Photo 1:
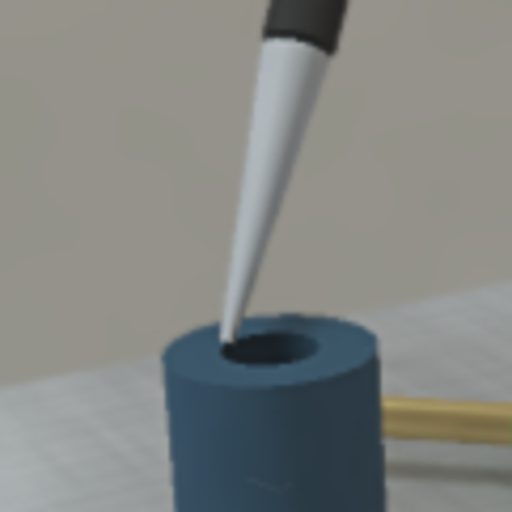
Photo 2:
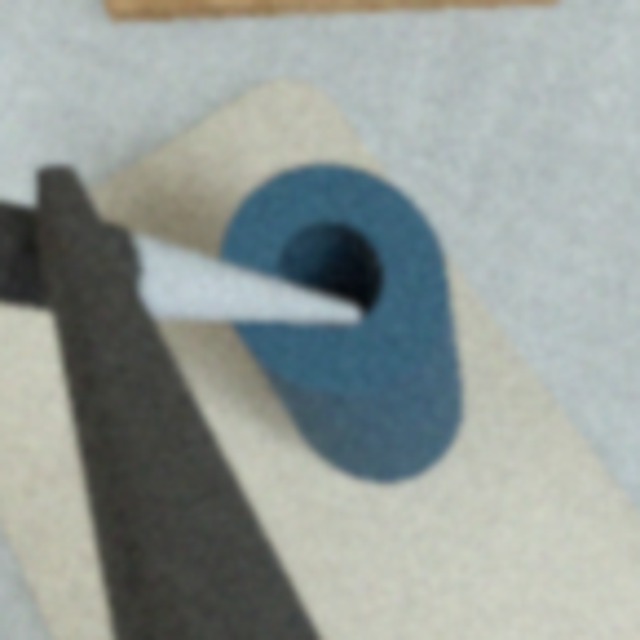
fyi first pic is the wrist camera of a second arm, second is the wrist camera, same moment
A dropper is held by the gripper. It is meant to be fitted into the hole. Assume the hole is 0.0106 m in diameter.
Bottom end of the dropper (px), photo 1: [227, 342]
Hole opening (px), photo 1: [270, 348]
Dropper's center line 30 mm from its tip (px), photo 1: [291, 77]
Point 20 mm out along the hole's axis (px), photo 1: [258, 164]
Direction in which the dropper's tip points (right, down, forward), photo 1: [-0.23, 0.96, -0.15]
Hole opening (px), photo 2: [330, 272]
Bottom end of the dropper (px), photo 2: [353, 314]
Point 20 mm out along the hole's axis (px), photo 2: [309, 213]
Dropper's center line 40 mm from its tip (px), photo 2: [54, 261]
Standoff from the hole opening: 0.6 mm
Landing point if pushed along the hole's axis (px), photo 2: [353, 316]
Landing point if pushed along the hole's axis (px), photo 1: [227, 348]

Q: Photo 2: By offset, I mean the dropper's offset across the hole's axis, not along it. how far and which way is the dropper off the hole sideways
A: 1.6 mm right

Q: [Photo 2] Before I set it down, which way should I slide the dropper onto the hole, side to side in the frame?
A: Left

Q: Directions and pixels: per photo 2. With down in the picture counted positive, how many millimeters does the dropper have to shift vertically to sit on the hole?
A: -4.4 mm

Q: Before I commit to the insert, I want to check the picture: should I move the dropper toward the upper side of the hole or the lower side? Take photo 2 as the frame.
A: Move it toward the upper side in the picture.

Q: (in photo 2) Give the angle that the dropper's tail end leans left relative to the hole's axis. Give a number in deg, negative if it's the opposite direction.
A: 35

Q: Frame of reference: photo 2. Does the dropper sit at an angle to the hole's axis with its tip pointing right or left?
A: Right

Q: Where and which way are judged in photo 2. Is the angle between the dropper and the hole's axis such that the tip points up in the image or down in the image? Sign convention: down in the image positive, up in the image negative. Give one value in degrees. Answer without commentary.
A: -2

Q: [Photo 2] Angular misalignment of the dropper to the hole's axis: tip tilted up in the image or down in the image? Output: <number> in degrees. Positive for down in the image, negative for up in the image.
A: -2

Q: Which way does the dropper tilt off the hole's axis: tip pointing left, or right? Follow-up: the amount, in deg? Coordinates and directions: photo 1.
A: Left, 17°

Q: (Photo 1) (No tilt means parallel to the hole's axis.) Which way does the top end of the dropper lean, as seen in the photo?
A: Right
